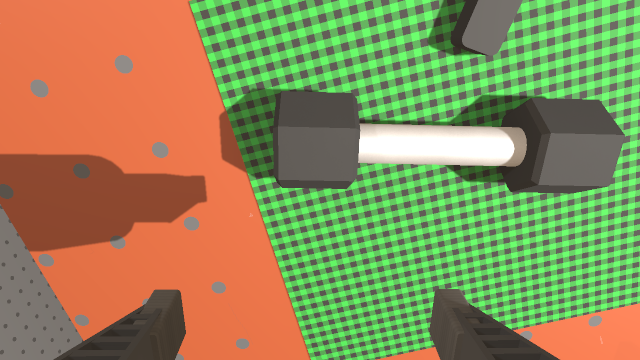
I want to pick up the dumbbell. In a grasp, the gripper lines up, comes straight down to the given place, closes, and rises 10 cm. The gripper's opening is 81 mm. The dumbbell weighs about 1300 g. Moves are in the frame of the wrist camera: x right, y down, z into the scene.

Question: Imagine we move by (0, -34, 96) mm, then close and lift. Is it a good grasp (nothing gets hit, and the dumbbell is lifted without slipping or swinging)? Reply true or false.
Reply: false
